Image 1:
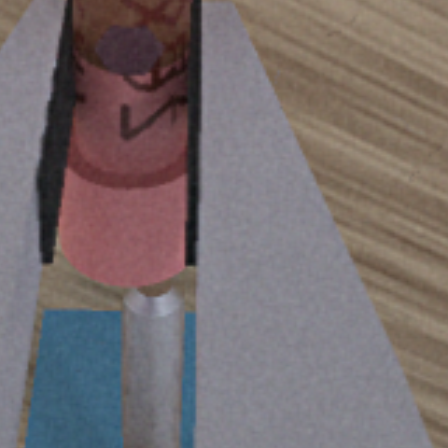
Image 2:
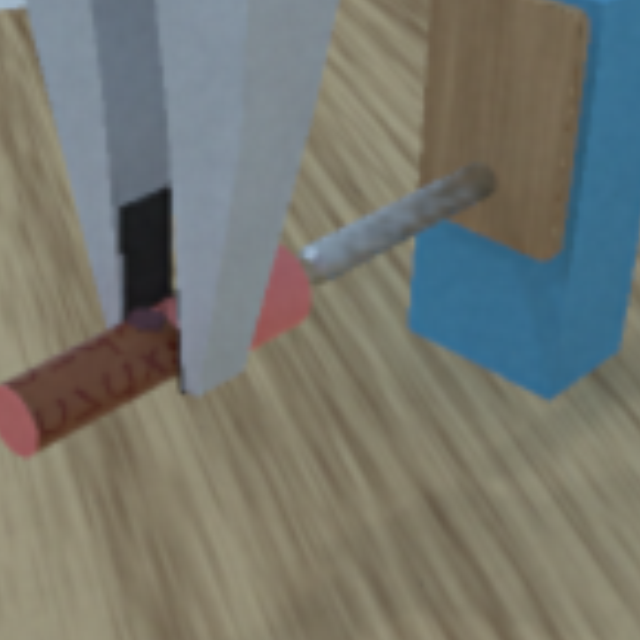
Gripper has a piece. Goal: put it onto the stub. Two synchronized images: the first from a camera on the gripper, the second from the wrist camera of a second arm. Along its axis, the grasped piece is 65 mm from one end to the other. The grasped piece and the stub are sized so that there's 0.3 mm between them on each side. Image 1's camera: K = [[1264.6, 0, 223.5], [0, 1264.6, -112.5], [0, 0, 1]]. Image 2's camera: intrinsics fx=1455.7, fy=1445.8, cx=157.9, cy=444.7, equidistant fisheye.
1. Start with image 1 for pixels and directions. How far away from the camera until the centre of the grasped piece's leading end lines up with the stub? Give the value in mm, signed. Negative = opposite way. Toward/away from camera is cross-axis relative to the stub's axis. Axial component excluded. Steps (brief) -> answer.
Image 1: leading end at (131, 233), stub at (153, 282)
Image 2: leading end at (277, 282), stub at (307, 269)
Let g be the gap along the axis, d the offset away from image 1's camera, and s the offset to the right in image 1
s ≈ -2.9 mm
In image 1 it looks 5.9 mm out along the axis: 0.68 g + 0.73 d + 0.01 s = 5.9
In image 2 it looks -0.3 mm across the axis (down is positive): 0.77 d - 0.63 s = -0.3
Solving: g = 11.7 mm, d = -2.8 mm
So: 2.8
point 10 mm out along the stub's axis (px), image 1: (154, 227)
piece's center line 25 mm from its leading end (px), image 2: (183, 331)
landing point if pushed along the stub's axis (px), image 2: (318, 261)
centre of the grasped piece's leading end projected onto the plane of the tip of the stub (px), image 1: (131, 299)
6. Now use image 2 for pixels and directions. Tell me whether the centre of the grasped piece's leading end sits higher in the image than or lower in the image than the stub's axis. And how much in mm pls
0.3 mm higher
